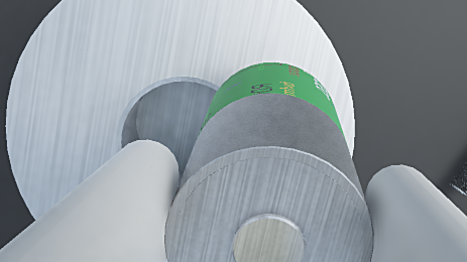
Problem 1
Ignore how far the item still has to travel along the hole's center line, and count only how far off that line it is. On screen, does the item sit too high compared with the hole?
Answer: Yes

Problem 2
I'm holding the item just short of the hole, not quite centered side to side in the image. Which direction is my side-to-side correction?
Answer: Leftward.

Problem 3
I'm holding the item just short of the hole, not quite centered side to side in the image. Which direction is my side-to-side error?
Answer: Rightward.

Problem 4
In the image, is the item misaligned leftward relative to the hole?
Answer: No

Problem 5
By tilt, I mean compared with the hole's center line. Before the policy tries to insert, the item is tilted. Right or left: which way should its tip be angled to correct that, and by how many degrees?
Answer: Left, 7 degrees

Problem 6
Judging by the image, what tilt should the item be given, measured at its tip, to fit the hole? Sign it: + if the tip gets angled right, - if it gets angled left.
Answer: -7°

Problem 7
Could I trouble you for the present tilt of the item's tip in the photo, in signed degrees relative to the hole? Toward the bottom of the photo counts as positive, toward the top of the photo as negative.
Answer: -9°

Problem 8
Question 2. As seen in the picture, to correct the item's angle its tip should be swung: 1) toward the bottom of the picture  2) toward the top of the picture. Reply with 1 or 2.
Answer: 1
